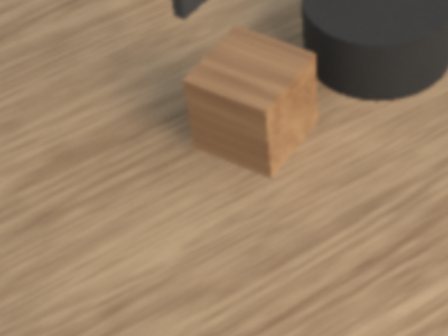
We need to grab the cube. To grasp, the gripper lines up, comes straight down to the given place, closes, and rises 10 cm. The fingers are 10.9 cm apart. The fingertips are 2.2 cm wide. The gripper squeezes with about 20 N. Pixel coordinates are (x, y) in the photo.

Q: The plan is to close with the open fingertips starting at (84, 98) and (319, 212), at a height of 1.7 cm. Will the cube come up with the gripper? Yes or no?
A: No
